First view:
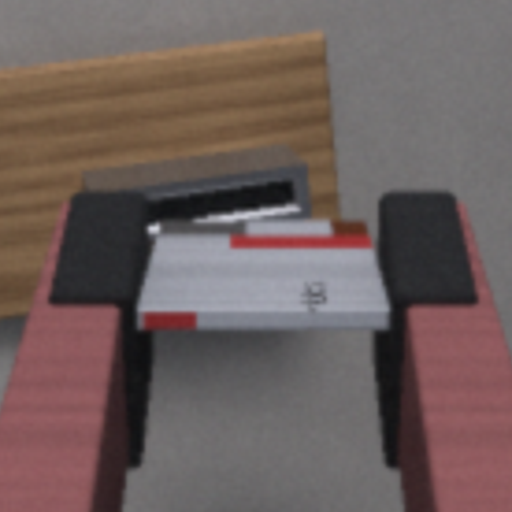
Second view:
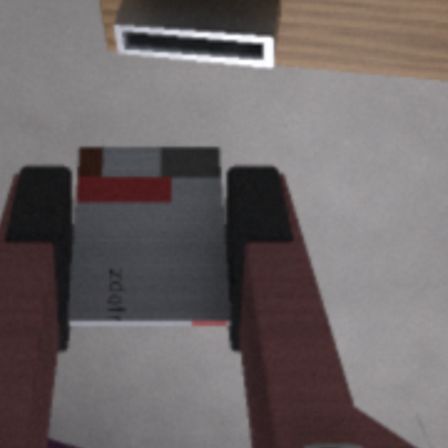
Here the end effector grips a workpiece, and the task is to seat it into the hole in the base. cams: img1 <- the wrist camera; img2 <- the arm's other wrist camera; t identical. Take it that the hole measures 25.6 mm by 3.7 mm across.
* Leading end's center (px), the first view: [263, 229]
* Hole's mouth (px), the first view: [202, 206]
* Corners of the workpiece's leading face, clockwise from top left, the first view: [161, 220], [365, 220], [365, 237], [161, 237]
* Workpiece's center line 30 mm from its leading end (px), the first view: [263, 313]
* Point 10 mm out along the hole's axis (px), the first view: [215, 225]
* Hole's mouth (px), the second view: [193, 46]
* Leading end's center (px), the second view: [149, 150]
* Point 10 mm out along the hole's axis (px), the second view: [183, 86]
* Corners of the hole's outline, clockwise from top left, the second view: [125, 33], [262, 44], [262, 58], [127, 47]
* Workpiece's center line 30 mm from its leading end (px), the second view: [149, 311]
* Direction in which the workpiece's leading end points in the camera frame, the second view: [0.00, -0.73, 0.69]
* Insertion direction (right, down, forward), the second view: [0.20, -0.72, 0.67]
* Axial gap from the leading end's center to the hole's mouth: 23.1 mm
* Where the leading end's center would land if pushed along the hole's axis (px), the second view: [174, 53]
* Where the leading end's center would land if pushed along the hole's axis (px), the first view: [228, 184]

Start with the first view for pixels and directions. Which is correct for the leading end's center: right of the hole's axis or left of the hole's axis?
Right

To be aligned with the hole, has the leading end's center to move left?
Yes

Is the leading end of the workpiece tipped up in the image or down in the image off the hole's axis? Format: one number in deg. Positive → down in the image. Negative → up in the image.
0

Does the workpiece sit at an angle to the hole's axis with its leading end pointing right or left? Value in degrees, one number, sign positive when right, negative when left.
12

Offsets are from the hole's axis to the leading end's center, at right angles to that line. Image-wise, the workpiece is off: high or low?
High

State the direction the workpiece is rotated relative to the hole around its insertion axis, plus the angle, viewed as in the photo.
clockwise, 5°

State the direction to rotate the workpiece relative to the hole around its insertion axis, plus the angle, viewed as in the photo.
counterclockwise, 5°

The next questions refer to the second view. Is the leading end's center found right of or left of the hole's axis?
Left

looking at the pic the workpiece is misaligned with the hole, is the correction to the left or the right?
to the right

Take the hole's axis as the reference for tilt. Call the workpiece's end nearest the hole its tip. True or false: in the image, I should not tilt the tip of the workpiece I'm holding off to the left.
True

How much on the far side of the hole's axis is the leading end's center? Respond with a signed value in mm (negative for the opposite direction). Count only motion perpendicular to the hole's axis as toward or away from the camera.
3.3

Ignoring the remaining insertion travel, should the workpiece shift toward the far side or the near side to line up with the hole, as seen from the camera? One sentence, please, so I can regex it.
It should shift toward the near side.
